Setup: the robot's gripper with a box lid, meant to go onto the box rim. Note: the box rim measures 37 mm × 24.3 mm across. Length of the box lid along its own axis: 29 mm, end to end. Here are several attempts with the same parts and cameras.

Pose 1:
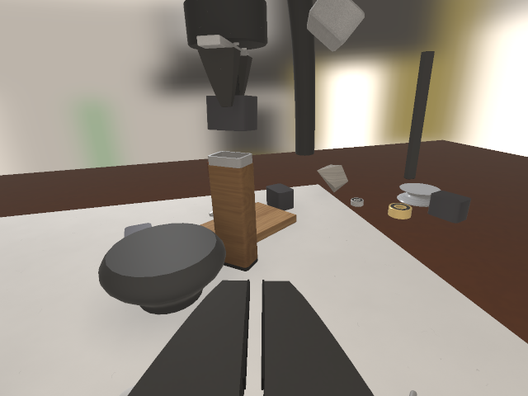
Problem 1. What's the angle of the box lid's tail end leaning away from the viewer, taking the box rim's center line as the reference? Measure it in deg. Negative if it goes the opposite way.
+4
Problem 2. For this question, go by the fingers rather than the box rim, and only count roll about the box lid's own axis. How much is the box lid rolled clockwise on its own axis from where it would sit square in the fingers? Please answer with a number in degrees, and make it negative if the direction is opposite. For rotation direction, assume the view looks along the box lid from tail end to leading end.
+22
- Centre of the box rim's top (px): (230, 154)
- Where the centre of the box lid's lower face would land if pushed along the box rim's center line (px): (234, 153)
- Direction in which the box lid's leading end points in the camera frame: [-0.01, 0.96, 0.29]

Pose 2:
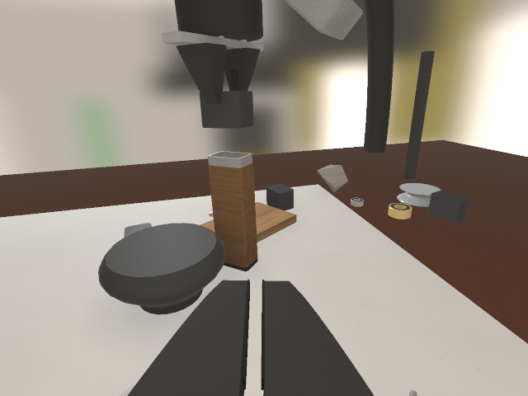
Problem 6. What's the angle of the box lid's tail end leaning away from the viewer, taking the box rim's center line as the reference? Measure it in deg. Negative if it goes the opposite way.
+2
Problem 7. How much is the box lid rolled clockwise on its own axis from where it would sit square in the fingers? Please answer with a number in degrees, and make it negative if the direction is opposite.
0
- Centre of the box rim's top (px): (230, 154)
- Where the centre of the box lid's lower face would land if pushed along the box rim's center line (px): (230, 155)
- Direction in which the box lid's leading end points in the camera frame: [0.03, 0.95, 0.31]

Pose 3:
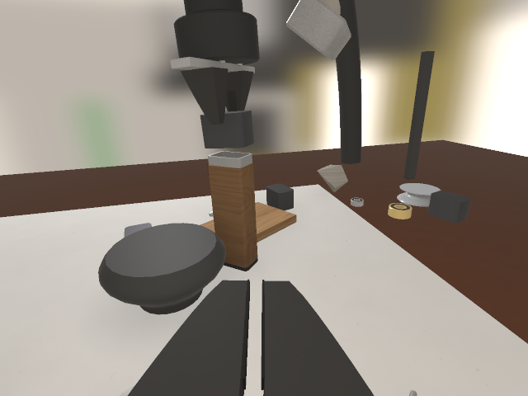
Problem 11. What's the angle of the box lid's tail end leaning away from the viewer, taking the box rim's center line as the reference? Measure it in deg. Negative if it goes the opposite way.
+2
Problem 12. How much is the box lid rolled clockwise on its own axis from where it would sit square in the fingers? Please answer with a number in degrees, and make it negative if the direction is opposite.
0
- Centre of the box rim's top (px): (230, 154)
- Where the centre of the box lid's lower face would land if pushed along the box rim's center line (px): (230, 154)
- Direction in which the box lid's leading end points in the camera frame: [0.08, 0.94, 0.33]

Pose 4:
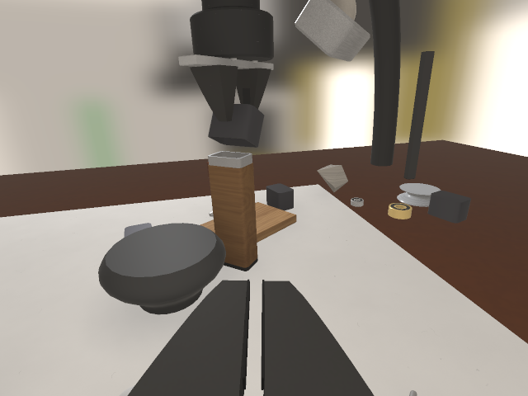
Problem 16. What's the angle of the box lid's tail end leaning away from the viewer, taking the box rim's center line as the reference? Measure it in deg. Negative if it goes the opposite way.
+22
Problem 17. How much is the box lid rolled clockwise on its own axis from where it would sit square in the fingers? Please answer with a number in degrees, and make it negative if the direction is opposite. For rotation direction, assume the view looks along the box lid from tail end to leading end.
0
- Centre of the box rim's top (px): (230, 154)
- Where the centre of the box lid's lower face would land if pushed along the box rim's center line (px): (234, 156)
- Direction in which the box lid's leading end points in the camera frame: [-0.19, 0.98, -0.05]

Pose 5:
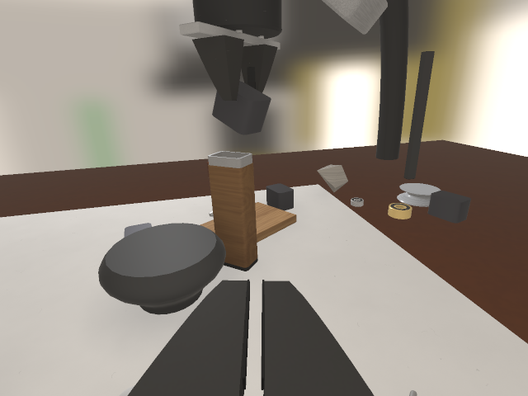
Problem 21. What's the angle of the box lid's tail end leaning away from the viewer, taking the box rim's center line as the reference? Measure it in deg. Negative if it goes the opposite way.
-17
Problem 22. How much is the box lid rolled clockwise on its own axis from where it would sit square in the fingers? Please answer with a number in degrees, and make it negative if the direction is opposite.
+10
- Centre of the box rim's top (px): (230, 154)
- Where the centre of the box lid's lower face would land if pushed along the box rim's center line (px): (238, 155)
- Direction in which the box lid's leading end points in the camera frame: [-0.28, 0.78, 0.56]

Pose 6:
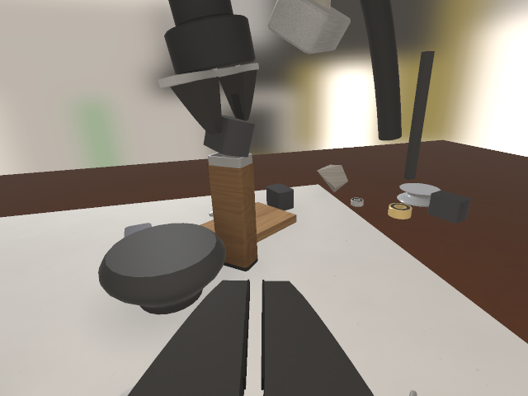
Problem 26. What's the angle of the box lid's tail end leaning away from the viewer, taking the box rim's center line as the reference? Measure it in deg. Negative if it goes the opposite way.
+2
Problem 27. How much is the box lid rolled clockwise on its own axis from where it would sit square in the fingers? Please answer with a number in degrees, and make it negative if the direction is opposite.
+28
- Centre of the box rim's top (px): (230, 154)
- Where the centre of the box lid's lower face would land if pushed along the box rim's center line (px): (225, 156)
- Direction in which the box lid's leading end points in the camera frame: [-0.22, 0.93, 0.28]

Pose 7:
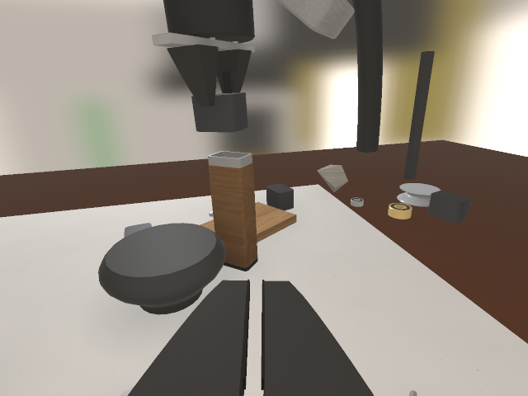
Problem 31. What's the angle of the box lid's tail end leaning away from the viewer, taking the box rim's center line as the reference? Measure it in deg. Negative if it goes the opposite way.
-1
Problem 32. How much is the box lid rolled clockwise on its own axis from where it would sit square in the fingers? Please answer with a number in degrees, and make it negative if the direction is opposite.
0
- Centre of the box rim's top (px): (230, 154)
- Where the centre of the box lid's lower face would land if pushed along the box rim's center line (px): (224, 156)
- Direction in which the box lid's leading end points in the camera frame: [0.06, 0.92, 0.38]

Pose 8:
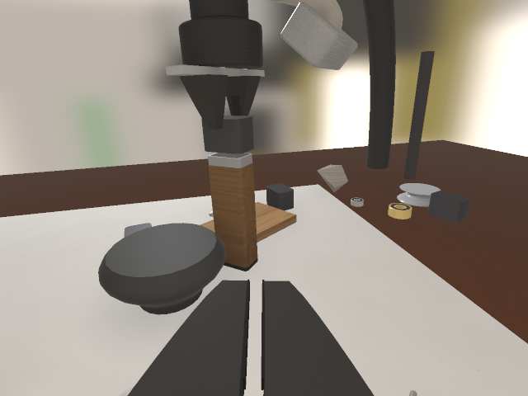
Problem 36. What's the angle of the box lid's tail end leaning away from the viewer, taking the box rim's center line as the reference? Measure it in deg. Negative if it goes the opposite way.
0
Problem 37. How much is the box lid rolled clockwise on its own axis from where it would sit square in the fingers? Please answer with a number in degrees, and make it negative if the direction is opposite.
0
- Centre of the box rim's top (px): (230, 154)
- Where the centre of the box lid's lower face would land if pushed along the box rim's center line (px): (230, 154)
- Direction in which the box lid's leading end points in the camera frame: [0.03, 0.94, 0.35]
